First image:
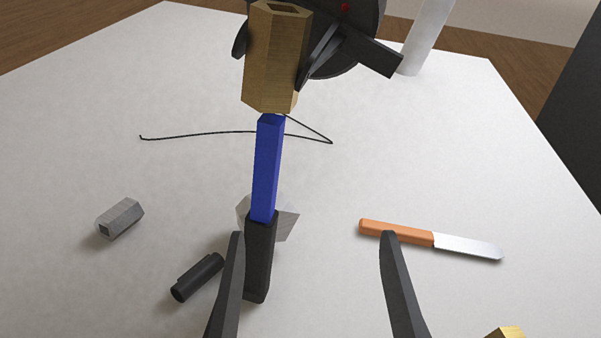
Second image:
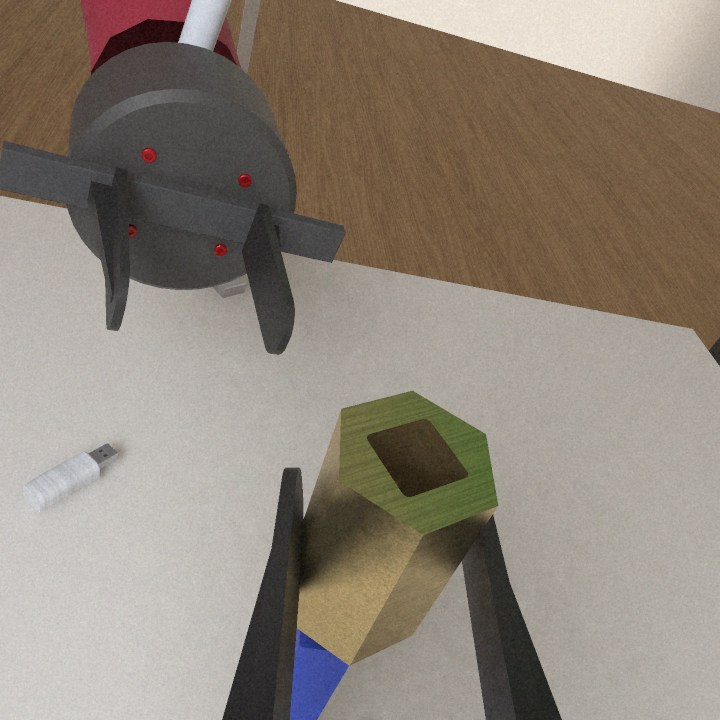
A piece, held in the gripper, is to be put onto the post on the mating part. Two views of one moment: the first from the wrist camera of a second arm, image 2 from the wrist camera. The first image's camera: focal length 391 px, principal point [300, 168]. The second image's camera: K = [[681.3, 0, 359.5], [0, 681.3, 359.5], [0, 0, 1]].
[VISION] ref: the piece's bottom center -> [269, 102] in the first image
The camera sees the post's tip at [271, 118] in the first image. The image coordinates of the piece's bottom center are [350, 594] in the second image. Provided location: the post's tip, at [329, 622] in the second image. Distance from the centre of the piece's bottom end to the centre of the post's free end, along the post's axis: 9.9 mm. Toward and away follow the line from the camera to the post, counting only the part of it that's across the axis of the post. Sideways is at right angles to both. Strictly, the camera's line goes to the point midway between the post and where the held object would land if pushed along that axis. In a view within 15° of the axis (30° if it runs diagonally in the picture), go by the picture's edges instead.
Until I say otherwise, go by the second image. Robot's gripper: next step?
Swing the piece's back end 3° to the far side, pivoting on its bottom. Roll it 30° clockwise, as seen from its back end. Move the piece 1 mm left and 2 mm to the near side. Then slide it straight on.
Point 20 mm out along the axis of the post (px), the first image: [275, 83]
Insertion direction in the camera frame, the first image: [-0.13, 0.81, 0.57]
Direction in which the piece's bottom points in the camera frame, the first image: [-0.17, 0.82, 0.55]
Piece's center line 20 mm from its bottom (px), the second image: [375, 542]
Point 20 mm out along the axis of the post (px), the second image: [355, 572]
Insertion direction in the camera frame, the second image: [-0.28, 0.73, 0.62]
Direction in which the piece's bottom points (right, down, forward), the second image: [-0.25, 0.71, 0.66]
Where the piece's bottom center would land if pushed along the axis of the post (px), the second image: [337, 617]
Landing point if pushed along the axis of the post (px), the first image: [267, 119]
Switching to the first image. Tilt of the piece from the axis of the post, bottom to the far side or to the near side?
Near side
